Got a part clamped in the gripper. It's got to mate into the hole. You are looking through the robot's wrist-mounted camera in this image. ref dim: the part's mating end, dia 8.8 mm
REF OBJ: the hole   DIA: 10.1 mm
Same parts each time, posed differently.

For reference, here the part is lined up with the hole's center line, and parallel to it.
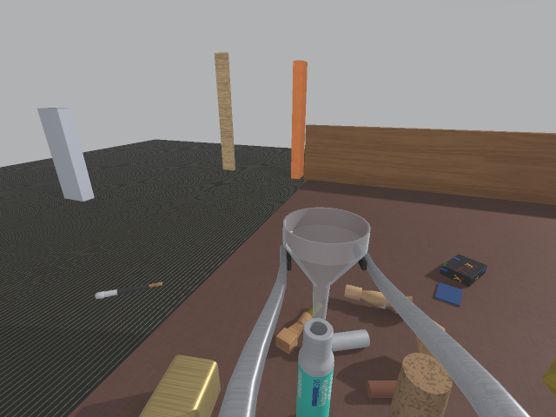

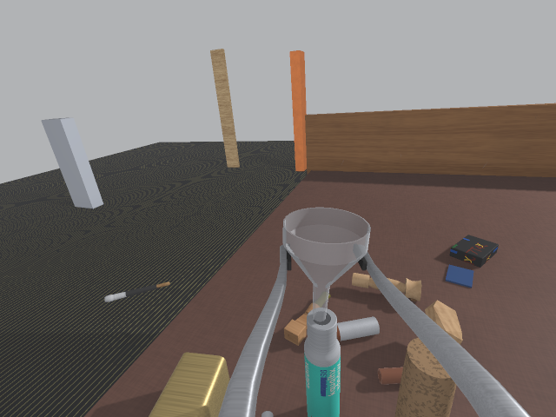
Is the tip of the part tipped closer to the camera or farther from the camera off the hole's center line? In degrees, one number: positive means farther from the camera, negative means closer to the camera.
-2
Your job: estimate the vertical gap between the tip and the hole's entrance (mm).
0.4 mm

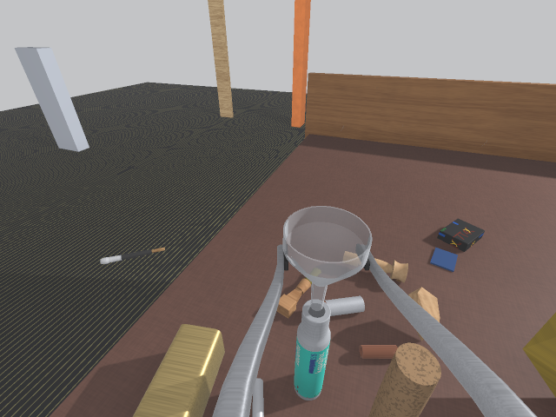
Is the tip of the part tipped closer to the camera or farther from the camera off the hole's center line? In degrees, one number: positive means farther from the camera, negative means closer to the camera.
3
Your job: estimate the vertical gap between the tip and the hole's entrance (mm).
2.3 mm

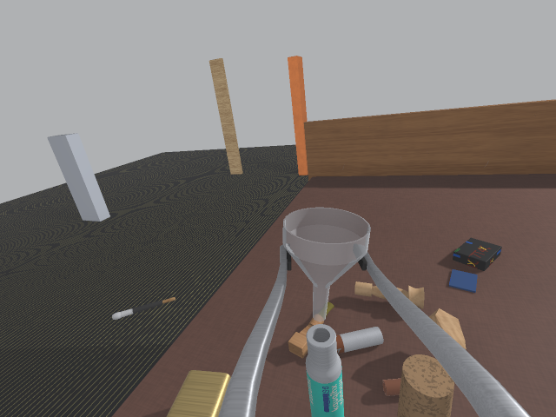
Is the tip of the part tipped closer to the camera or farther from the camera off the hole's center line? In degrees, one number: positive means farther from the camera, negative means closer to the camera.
-1
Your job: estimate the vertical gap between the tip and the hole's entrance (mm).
11.1 mm

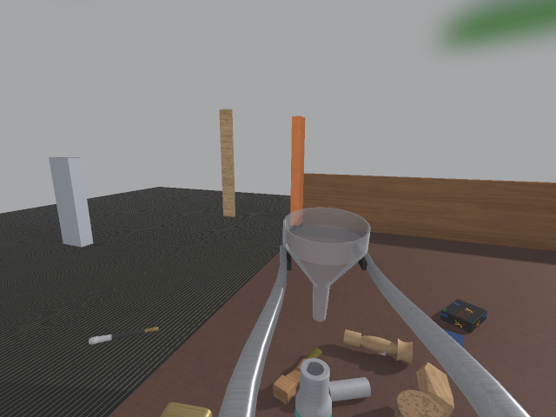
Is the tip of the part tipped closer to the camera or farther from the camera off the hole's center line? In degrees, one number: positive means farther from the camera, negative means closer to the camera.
10
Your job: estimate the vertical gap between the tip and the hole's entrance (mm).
30.1 mm

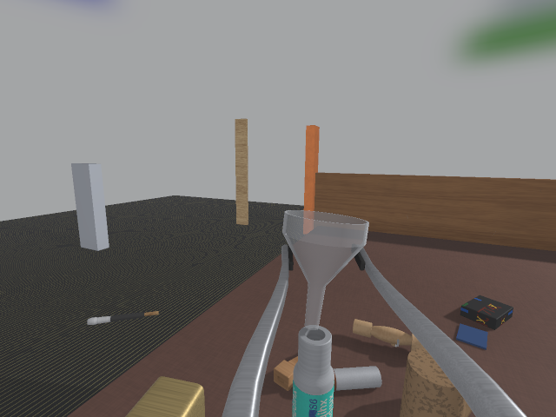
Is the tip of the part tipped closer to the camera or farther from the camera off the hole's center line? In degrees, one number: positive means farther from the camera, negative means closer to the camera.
-5
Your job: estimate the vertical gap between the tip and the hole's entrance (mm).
2.2 mm

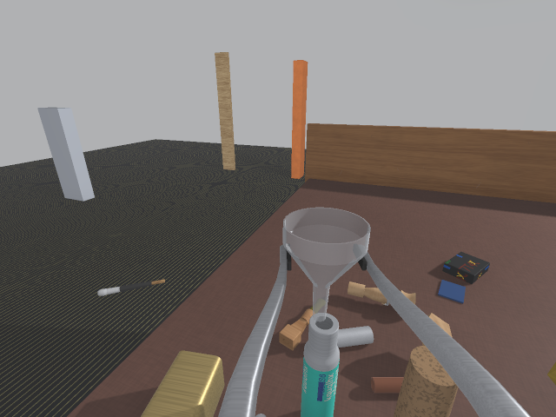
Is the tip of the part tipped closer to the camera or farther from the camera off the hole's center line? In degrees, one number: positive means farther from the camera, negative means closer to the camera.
0
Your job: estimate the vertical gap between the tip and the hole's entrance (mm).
4.8 mm

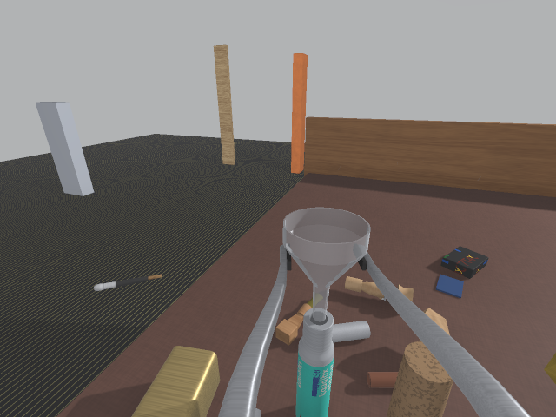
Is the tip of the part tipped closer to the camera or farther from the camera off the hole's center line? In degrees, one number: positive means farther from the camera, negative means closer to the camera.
-1
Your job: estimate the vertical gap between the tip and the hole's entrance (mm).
1.0 mm
